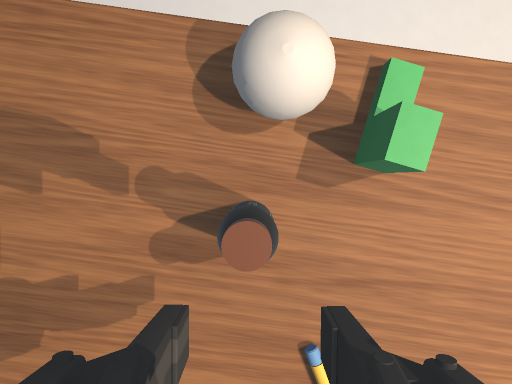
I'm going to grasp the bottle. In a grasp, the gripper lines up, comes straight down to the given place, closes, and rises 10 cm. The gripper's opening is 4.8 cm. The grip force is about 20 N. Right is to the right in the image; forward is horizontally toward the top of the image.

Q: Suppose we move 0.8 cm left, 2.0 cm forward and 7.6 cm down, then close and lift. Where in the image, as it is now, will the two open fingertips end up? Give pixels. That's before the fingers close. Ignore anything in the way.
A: (201, 239) and (283, 240)

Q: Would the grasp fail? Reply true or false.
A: false
